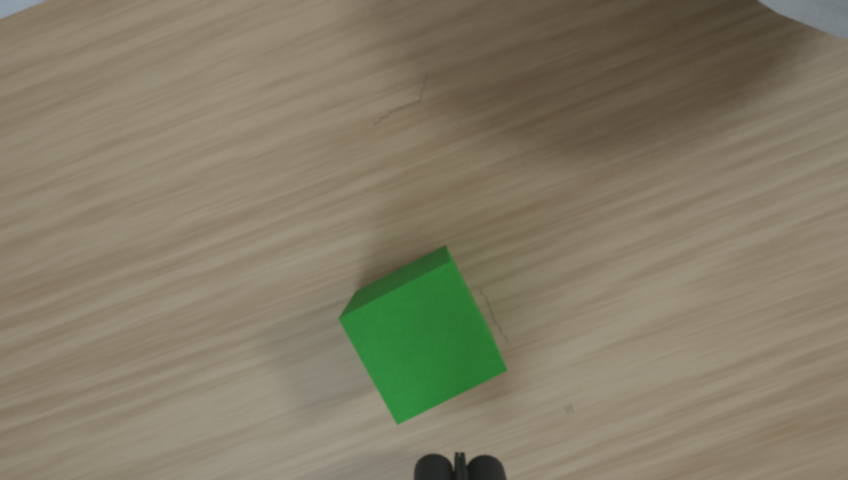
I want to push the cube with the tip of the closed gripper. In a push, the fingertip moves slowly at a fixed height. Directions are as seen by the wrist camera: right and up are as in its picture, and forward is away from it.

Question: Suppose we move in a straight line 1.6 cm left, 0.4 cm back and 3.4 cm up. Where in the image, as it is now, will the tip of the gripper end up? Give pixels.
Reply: [396, 341]

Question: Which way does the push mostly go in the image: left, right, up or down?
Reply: up

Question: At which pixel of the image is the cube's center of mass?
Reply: [423, 326]

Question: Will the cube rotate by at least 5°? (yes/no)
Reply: yes

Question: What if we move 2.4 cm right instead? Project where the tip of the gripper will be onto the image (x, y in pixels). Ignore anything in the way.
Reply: [552, 471]
